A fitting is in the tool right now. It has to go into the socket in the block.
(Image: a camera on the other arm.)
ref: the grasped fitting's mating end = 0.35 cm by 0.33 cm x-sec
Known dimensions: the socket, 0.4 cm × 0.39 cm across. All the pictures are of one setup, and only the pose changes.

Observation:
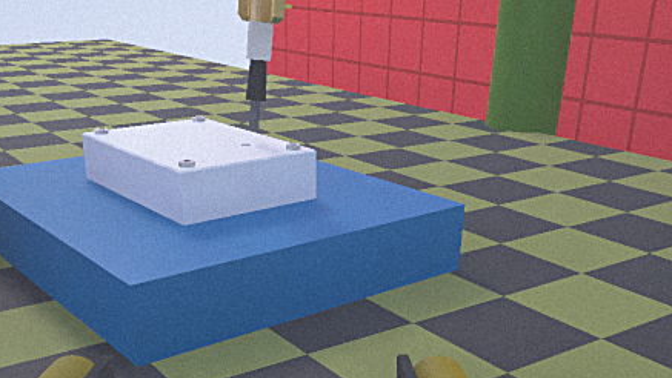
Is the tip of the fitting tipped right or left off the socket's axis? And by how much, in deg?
Left, 5.3 deg

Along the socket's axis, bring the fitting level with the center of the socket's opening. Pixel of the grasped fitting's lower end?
(254, 141)

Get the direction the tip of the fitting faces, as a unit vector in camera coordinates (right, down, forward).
[-0.09, 0.93, 0.37]

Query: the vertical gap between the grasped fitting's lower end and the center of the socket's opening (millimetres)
4.8 mm

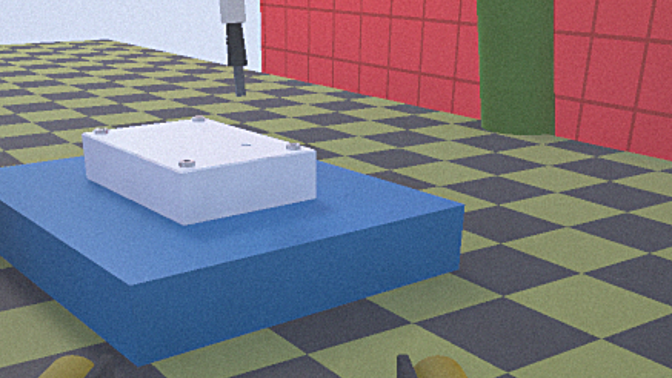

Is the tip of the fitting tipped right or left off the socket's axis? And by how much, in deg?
Right, 3.6 deg

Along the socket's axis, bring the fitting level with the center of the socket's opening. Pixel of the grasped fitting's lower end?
(242, 147)

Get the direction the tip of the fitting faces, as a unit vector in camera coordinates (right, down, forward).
[0.07, 0.94, 0.34]

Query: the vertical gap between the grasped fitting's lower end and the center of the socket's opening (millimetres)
17.0 mm

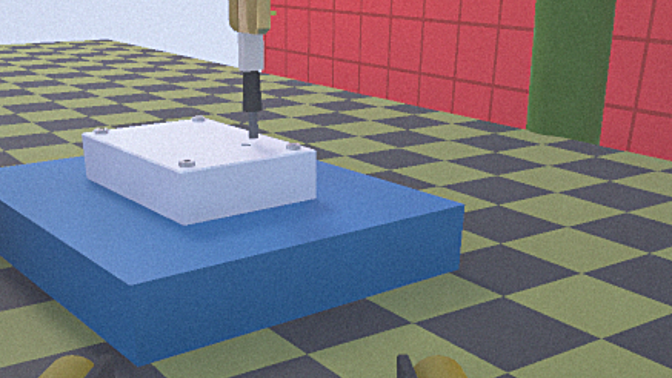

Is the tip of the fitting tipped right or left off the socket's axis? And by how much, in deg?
0.0 deg

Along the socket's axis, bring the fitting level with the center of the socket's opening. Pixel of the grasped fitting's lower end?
(253, 143)

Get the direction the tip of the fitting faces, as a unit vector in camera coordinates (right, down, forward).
[0.00, 0.90, 0.44]

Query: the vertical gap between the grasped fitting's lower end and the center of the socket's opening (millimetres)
1.7 mm

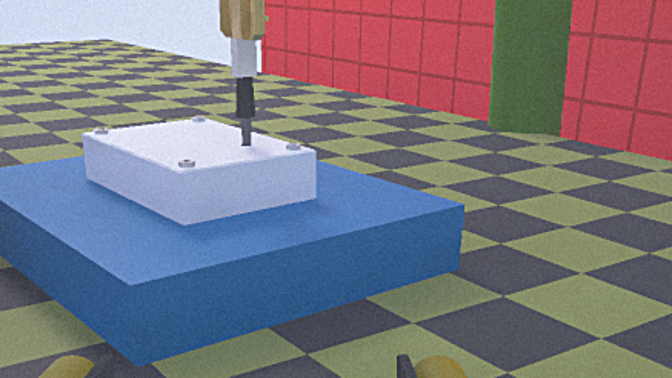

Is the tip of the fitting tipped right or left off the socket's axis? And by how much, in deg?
0.0 deg

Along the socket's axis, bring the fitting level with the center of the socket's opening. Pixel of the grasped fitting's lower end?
(246, 144)

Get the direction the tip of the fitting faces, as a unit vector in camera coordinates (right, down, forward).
[0.00, 0.90, 0.44]

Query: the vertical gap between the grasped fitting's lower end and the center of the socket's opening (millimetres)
0.2 mm

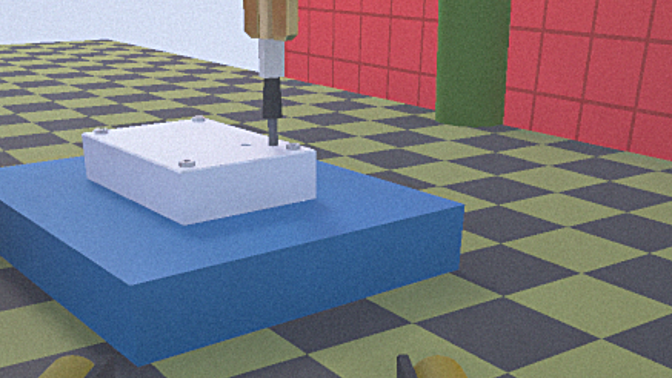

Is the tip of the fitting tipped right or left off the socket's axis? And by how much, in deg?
0.0 deg

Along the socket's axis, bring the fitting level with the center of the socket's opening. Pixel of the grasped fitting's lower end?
(272, 145)

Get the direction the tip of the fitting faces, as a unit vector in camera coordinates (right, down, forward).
[0.00, 0.90, 0.44]

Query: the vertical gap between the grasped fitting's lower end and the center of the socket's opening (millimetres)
0.1 mm

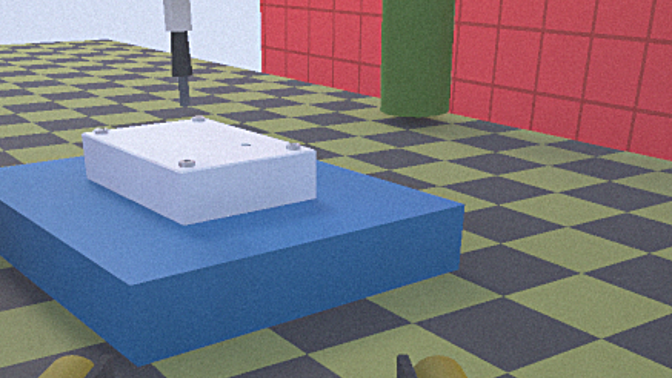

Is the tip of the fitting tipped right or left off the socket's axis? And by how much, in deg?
Right, 0.9 deg

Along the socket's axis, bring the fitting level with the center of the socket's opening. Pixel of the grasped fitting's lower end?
(187, 153)

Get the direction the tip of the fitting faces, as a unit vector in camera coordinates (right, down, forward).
[0.02, 0.91, 0.41]

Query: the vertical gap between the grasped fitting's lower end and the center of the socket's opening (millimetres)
15.2 mm

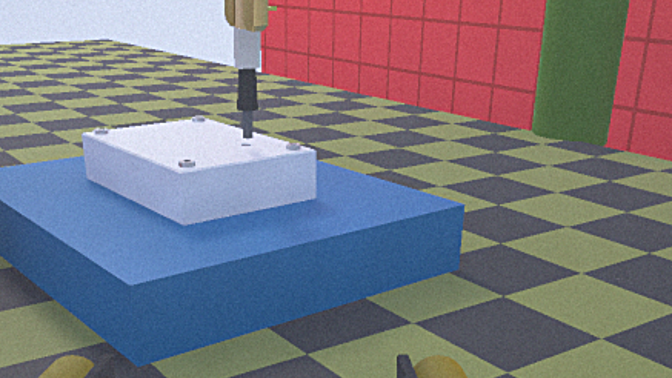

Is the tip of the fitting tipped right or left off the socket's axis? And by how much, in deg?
Left, 1.3 deg

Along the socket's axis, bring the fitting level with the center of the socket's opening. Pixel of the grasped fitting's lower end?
(247, 149)

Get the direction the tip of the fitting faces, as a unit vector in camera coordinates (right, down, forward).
[-0.03, 0.88, 0.47]

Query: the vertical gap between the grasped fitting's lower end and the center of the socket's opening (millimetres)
3.9 mm

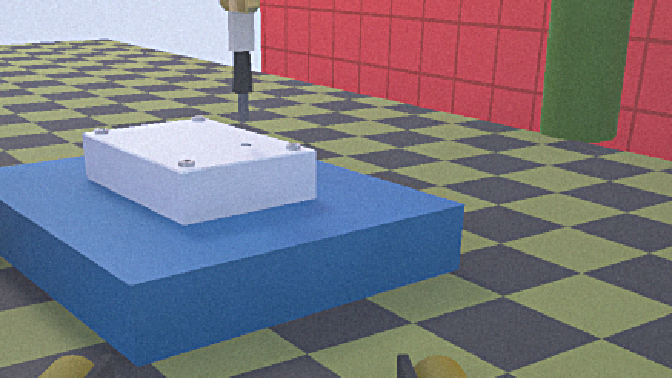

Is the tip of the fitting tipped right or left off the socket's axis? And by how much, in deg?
0.0 deg

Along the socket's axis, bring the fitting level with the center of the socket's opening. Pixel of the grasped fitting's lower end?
(244, 145)

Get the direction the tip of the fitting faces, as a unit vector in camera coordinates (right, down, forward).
[0.00, 0.89, 0.45]

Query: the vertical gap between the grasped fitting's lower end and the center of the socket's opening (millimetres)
8.5 mm
